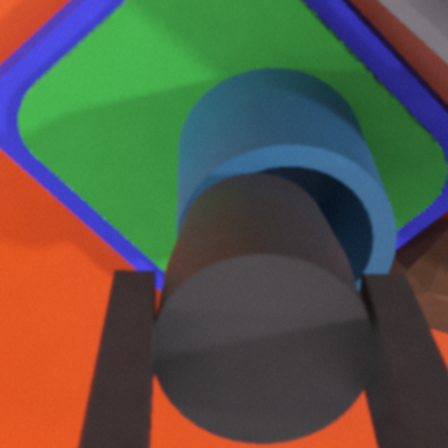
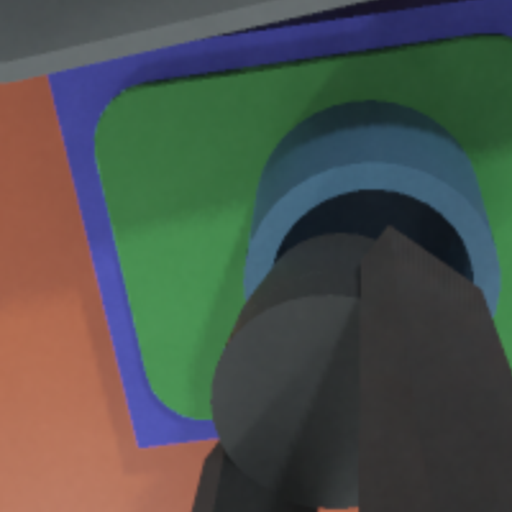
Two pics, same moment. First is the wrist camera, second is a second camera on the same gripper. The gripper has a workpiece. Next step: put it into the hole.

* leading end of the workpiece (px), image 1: [253, 239]
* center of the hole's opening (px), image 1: [286, 243]
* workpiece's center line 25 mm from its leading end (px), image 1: [261, 338]
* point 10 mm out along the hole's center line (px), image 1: [293, 281]
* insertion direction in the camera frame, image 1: [0.00, -0.33, 0.94]
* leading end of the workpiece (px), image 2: [342, 312]
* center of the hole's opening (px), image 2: [372, 286]
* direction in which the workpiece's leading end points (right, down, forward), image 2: [0.05, -0.46, 0.89]
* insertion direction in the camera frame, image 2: [0.00, -0.46, 0.89]
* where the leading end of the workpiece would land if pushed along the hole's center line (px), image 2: [342, 310]
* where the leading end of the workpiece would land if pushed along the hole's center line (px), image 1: [253, 236]
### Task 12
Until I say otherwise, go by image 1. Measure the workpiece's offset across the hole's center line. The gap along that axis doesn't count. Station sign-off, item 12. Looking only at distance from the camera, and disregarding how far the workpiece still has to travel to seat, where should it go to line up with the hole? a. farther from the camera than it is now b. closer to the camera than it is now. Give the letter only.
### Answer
a
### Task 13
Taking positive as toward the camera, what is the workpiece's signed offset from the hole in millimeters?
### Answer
+2.1 mm
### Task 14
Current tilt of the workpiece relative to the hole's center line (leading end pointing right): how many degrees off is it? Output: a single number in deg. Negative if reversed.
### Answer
1
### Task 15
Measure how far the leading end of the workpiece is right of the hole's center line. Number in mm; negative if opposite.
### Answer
-5.0
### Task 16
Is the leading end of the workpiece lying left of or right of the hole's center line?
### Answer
left
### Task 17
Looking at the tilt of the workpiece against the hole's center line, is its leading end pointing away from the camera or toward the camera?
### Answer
away
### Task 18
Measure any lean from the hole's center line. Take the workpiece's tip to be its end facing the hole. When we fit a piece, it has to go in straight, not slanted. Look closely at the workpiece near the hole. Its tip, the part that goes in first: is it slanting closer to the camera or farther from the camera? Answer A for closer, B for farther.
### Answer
B
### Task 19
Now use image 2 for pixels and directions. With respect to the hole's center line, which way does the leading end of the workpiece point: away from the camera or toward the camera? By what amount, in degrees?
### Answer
0°
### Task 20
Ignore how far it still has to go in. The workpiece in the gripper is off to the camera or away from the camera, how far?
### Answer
Away from the camera, 3.4 mm.
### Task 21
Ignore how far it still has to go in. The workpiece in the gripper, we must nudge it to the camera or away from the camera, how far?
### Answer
To the camera, 3.4 mm.
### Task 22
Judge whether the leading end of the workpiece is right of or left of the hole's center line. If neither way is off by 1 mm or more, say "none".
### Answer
left
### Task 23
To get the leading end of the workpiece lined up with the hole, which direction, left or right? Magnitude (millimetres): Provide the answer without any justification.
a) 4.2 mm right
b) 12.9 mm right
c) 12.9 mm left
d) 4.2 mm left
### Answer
a
